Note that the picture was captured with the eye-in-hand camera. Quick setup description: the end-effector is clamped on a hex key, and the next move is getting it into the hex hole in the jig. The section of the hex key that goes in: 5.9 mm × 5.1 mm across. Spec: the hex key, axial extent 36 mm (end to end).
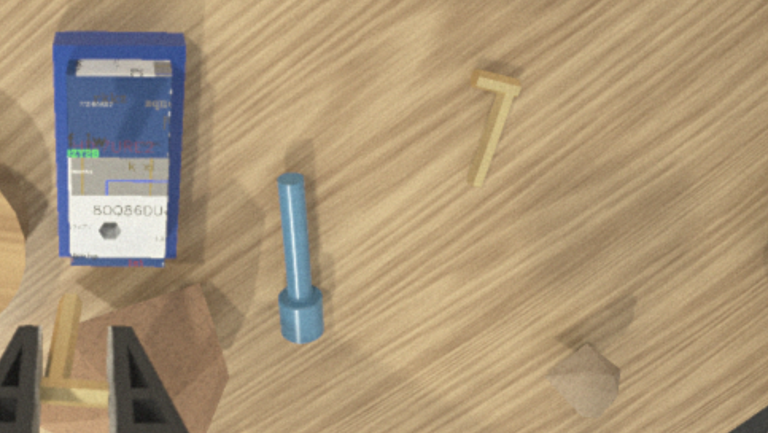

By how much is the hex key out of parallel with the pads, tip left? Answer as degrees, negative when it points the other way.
-6
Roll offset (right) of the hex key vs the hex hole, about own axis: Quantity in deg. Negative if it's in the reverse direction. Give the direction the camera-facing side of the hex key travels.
1
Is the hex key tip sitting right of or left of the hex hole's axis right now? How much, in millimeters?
9.1 mm left
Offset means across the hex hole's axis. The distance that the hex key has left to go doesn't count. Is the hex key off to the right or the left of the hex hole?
It's off to the left.
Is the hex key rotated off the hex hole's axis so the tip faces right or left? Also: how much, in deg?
3 degrees right
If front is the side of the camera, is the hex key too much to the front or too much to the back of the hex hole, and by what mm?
Too much to the back, 1.2 mm.
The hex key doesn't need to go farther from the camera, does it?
No, it doesn't.
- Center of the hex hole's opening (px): [109, 231]
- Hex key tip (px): [71, 301]
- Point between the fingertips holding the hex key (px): [75, 345]
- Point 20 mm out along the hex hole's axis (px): [108, 270]
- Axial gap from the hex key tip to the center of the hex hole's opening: 32.6 mm
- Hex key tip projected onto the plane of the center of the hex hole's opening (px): [77, 232]
